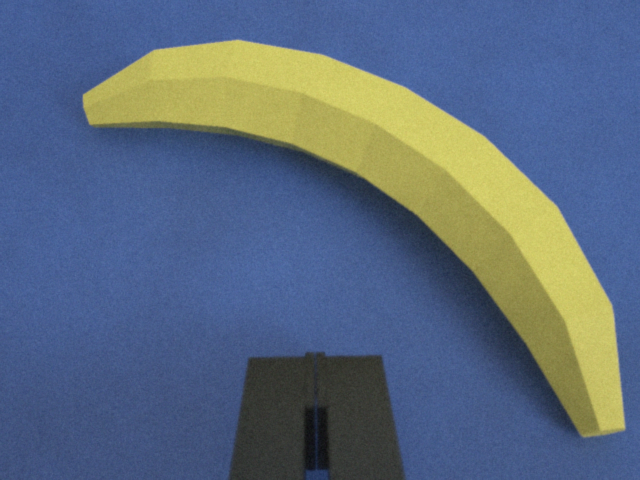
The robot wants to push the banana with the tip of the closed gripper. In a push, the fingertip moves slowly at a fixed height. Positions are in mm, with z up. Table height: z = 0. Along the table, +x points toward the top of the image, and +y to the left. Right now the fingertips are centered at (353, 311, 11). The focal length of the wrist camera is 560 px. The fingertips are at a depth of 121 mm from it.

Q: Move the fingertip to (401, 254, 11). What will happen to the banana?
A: It slides, and turns counterclockwise by about 30° (seen from above).

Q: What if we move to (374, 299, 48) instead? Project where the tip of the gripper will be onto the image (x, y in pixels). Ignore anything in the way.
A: (387, 212)
